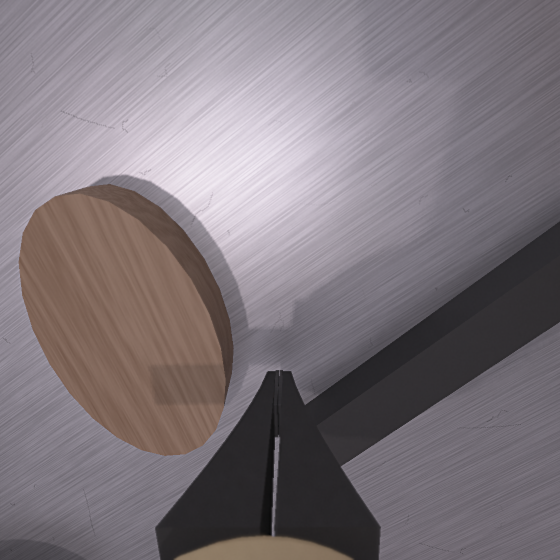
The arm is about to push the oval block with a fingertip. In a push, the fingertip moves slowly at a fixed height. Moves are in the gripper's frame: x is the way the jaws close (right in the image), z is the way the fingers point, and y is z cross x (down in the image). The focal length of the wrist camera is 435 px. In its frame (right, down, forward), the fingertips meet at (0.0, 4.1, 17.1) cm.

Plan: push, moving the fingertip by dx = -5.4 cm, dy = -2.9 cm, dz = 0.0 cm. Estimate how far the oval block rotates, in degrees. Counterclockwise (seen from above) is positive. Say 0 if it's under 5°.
0
